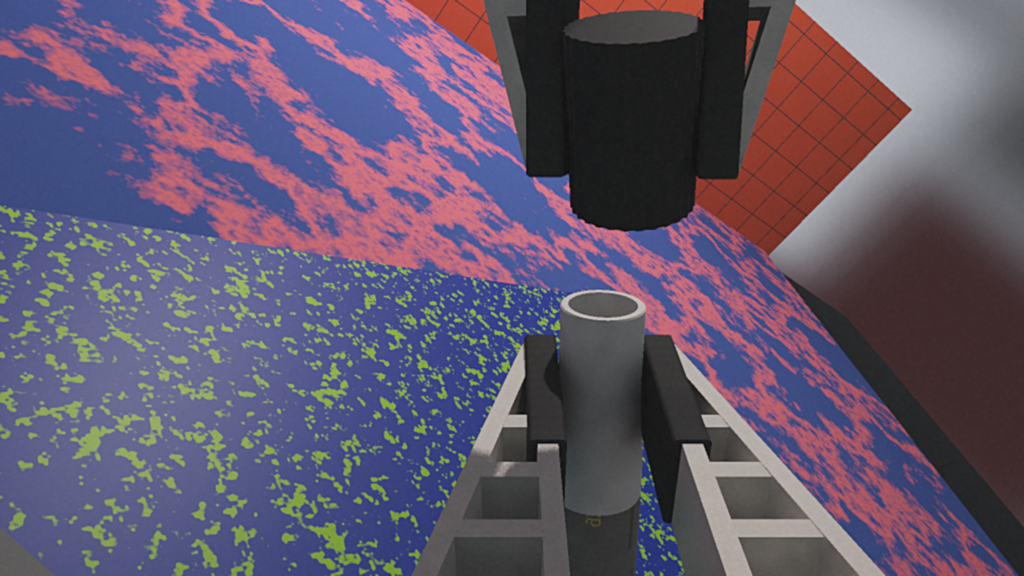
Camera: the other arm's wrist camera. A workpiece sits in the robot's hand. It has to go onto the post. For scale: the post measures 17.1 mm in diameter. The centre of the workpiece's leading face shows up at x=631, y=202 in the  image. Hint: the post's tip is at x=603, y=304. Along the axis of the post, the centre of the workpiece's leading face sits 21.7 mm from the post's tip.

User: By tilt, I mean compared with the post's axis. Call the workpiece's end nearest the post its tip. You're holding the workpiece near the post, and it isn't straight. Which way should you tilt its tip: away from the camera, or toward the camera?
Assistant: toward
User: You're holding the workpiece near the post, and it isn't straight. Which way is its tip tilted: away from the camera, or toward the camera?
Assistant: away
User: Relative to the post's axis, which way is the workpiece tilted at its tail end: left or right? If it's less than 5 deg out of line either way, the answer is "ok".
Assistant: ok
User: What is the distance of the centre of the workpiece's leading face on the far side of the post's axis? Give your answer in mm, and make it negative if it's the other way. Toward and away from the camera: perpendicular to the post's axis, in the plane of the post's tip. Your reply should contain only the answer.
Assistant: -2.8
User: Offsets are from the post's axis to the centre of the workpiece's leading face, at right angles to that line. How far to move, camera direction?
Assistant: 2.8 mm away from the camera.
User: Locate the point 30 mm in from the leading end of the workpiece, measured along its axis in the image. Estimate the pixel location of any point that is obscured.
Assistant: x=632, y=37
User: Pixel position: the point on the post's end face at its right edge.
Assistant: x=646, y=306
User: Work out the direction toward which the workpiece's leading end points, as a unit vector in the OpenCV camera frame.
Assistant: [0.08, 0.84, 0.53]
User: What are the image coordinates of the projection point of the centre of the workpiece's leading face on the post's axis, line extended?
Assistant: x=607, y=198
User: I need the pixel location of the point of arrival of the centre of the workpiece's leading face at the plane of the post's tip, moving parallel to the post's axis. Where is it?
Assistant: x=625, y=310
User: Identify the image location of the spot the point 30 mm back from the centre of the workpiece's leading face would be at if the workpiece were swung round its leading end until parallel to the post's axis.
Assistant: x=641, y=31
